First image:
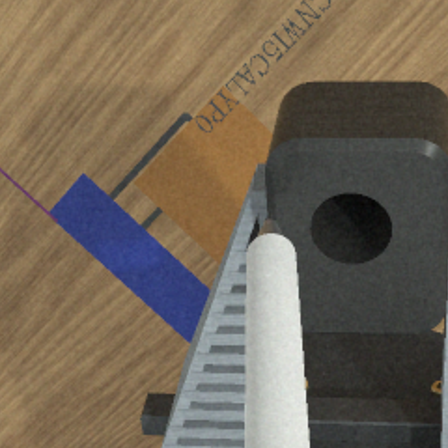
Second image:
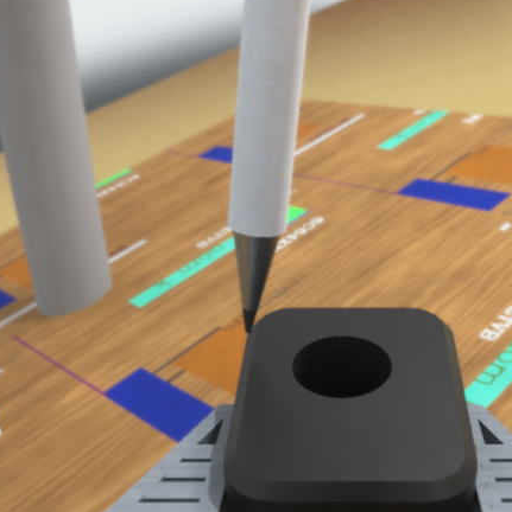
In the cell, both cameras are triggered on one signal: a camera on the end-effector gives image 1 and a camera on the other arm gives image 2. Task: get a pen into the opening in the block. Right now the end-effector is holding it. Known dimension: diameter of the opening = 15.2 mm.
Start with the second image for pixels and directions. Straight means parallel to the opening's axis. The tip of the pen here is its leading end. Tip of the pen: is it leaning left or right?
Left.
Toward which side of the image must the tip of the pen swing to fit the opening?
Right
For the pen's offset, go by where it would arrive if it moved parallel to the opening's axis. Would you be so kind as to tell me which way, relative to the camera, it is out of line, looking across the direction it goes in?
Away from the camera
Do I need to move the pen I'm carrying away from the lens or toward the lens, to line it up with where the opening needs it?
I need to move it toward the lens.
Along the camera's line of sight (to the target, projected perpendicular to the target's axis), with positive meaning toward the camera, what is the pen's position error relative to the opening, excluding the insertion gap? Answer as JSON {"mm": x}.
{"mm": -6}
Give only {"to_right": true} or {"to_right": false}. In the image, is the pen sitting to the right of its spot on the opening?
{"to_right": false}
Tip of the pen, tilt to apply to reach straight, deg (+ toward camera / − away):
-7°
